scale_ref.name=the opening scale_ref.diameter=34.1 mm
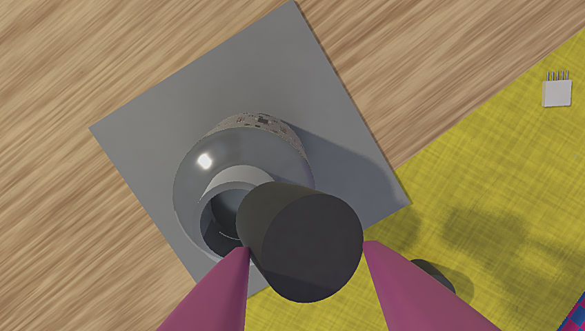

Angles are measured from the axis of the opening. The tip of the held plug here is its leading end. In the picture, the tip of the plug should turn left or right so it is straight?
right
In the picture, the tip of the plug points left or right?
left
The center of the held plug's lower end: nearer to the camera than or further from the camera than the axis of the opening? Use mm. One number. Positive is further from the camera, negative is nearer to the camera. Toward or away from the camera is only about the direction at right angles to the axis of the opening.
-16.4
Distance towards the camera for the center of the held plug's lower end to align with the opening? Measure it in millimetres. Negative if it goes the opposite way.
-16.4
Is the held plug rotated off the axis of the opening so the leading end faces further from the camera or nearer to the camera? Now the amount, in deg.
5° further
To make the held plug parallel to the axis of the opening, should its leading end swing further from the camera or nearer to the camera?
nearer
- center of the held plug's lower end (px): [272, 219]
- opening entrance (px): [237, 225]
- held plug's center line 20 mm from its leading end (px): [293, 234]
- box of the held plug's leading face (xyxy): [235, 181, 307, 256]
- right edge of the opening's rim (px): [274, 230]
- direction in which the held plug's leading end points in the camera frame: [-0.38, -0.16, 0.91]
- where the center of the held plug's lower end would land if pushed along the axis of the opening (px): [273, 195]
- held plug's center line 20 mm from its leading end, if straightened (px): [272, 236]
